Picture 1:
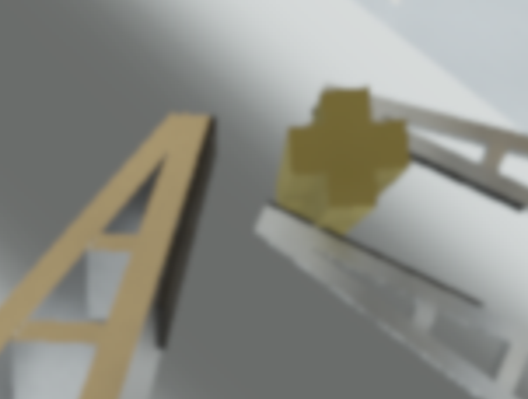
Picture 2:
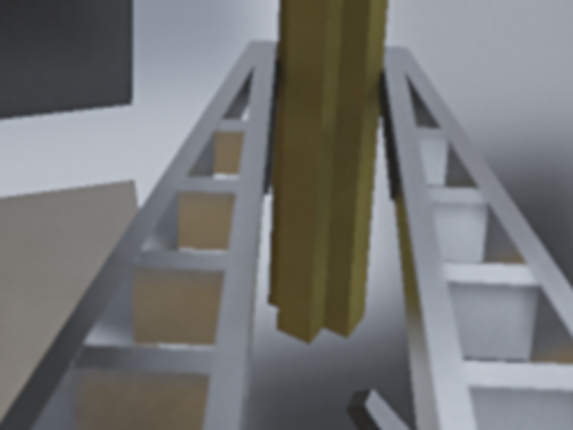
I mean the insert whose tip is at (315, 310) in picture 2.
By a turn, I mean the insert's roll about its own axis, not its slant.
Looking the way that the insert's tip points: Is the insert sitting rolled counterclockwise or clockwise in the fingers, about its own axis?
Clockwise

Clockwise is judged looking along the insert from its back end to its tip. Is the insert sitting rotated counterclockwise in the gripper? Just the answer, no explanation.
No

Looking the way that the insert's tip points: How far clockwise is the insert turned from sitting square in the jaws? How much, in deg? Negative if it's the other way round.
29
